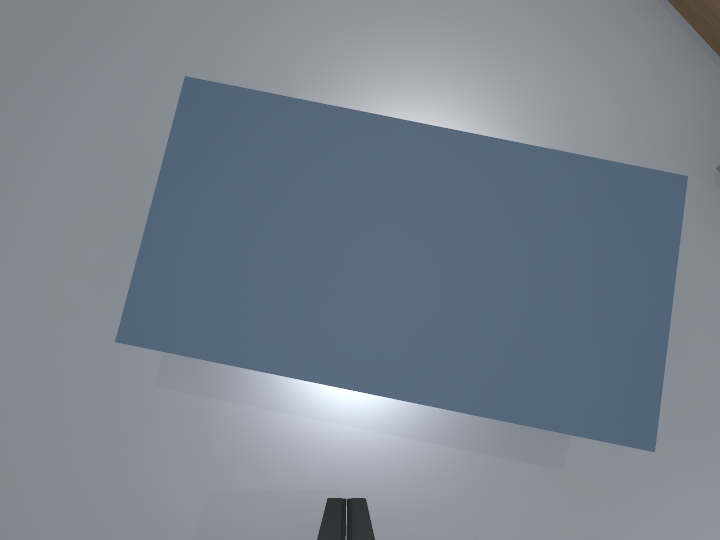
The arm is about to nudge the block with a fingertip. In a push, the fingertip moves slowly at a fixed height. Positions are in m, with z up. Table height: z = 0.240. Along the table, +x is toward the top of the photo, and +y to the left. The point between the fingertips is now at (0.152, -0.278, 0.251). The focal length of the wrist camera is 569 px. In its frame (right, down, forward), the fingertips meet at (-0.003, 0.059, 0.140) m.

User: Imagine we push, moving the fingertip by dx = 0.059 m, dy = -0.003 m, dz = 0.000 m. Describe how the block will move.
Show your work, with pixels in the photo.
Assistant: The push goes from (346, 511) to (359, 274).
In the photo, it goes mostly up.
The center of mass is at (401, 270). Projected to the push's height, it's at (397, 276).
The push's line passes left of the center of mass.
Pushing up, left of the center of mass, turns it clockwise.
Answer: It slides, and turns clockwise by about 15° (seen from above).

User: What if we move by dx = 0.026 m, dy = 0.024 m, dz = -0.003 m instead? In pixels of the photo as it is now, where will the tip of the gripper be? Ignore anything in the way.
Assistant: (255, 403)
